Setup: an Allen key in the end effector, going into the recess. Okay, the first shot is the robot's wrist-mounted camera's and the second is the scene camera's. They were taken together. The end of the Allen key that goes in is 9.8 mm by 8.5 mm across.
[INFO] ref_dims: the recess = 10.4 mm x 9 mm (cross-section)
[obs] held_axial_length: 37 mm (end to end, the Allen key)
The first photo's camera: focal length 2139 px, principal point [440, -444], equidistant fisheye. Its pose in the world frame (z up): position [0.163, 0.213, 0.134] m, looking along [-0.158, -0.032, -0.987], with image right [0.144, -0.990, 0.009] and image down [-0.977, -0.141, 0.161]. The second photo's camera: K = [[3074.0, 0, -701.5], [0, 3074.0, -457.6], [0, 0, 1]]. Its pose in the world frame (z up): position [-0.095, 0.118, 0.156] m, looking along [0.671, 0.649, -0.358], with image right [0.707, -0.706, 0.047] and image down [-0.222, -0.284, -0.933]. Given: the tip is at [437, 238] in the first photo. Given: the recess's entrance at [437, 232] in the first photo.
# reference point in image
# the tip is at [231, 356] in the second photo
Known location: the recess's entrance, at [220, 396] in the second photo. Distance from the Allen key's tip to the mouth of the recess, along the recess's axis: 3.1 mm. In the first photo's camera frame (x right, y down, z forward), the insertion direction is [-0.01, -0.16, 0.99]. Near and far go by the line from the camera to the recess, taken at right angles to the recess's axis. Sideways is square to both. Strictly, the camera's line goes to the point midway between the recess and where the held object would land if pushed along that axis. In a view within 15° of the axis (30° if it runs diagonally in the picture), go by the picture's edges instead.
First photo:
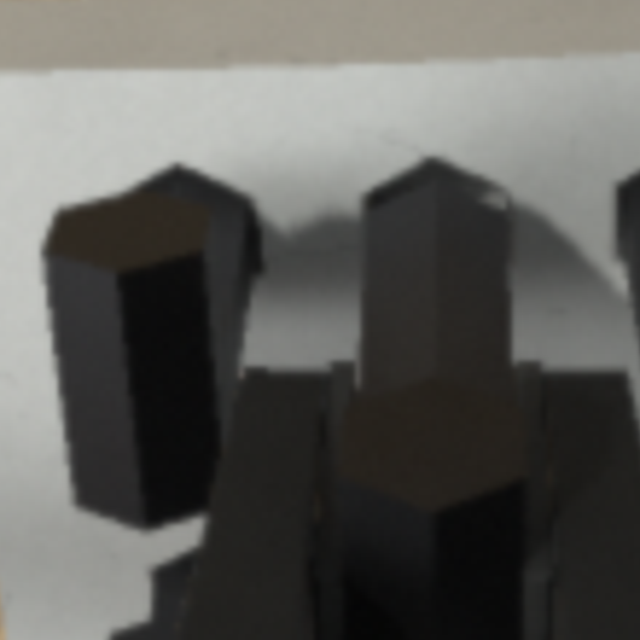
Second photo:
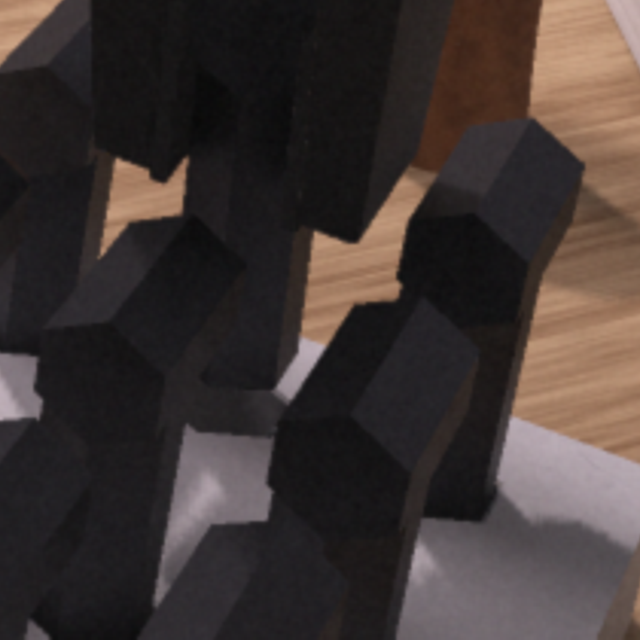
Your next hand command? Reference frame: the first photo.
Tilt the Allen key's tail end 8 degrees to the near side, pivoting on its tip. Turn it 2 degrees counterclockwise, as seen from its tail end. Shift the Allen key 1 mm to the far side. Then slide it straight in.
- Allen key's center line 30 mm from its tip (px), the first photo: [434, 577]
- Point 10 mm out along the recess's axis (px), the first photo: [438, 309]
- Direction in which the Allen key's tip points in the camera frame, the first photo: [0.00, -0.29, 0.96]
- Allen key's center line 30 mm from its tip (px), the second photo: [269, 38]
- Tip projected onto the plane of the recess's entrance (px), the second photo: [225, 389]
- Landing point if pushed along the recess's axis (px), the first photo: [436, 216]
